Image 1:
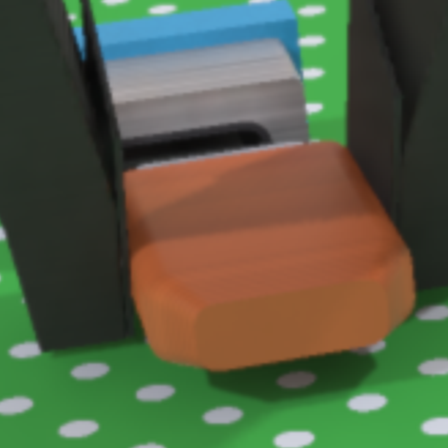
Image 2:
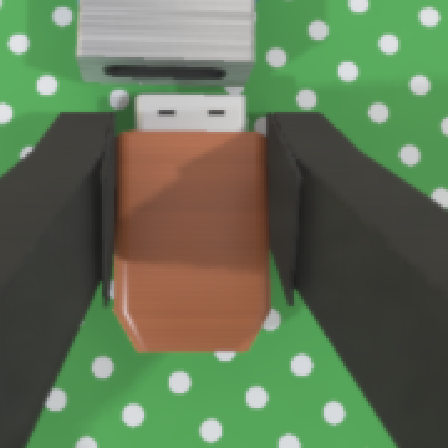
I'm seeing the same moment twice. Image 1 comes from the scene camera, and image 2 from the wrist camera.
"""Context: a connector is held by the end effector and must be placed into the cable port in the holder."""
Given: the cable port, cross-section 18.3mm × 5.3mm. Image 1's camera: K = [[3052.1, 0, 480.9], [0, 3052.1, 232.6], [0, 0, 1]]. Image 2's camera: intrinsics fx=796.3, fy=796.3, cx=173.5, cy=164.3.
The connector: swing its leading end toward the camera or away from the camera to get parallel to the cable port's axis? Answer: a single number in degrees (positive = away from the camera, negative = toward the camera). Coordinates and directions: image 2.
+0.7

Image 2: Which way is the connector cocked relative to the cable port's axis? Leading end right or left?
left

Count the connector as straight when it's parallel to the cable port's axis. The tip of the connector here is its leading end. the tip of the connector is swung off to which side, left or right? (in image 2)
left

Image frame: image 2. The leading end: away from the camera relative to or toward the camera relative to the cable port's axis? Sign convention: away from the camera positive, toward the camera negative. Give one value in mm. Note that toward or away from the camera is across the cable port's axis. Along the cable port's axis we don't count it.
+0.4
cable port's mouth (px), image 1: (173, 165)
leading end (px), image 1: (222, 174)
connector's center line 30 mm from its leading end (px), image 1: (273, 284)
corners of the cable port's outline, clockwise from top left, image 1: (78, 153), (262, 126), (268, 176), (85, 203)
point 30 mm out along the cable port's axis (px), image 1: (210, 271)
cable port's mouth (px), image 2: (164, 72)
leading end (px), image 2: (190, 97)
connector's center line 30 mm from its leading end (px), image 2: (192, 286)
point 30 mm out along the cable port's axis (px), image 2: (159, 259)
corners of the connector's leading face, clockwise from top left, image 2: (135, 93), (247, 93), (244, 101), (136, 100)
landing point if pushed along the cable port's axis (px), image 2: (191, 73)
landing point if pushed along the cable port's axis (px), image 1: (217, 161)
